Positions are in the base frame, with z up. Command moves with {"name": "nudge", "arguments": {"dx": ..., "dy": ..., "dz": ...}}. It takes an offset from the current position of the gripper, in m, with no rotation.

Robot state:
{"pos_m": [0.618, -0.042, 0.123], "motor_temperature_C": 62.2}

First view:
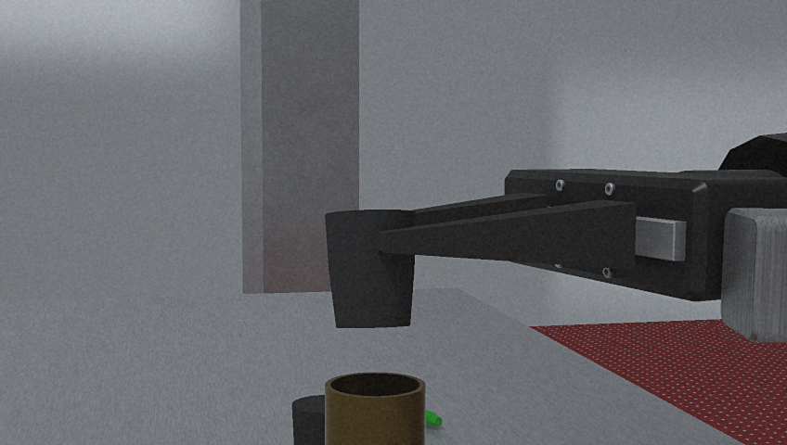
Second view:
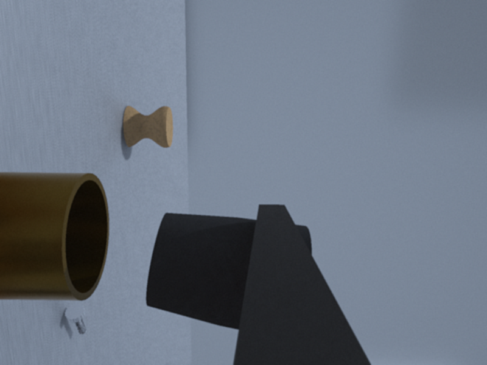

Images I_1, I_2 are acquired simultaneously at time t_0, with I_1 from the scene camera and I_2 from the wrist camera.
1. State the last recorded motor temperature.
62.2 C
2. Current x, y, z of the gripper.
[0.618, -0.042, 0.123]
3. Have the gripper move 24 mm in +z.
{"name": "nudge", "arguments": {"dx": 0.000, "dy": 0.000, "dz": 0.024}}
